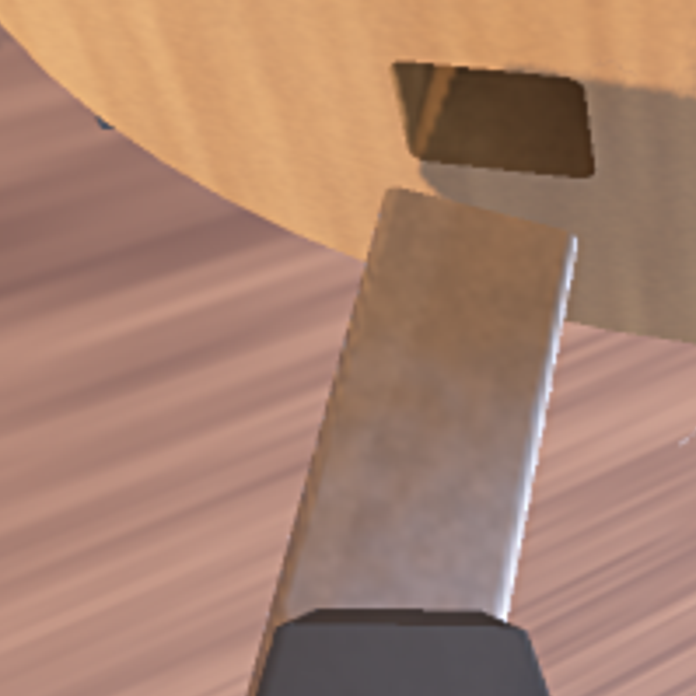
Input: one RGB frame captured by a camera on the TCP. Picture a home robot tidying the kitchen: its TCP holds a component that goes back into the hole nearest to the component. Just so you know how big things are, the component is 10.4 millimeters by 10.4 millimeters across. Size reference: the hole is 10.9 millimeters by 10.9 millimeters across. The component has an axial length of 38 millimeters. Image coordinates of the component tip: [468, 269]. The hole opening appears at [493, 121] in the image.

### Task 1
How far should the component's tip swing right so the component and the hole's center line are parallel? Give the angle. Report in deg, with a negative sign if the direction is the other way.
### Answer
-2.4
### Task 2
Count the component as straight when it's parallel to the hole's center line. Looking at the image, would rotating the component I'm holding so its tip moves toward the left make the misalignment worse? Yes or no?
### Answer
No
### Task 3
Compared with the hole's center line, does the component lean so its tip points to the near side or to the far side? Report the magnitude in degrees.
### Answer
far side, 11.5°
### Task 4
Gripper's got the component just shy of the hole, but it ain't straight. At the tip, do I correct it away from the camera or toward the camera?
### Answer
Toward
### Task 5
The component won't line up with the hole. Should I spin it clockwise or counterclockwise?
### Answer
Spin it 12.1° counterclockwise.
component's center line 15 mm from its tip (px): [411, 514]
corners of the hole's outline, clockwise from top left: [386, 59], [583, 78], [596, 180], [410, 160]
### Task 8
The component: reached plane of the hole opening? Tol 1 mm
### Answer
no
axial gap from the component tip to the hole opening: 9 mm
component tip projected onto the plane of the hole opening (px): [495, 121]
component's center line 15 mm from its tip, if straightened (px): [419, 546]
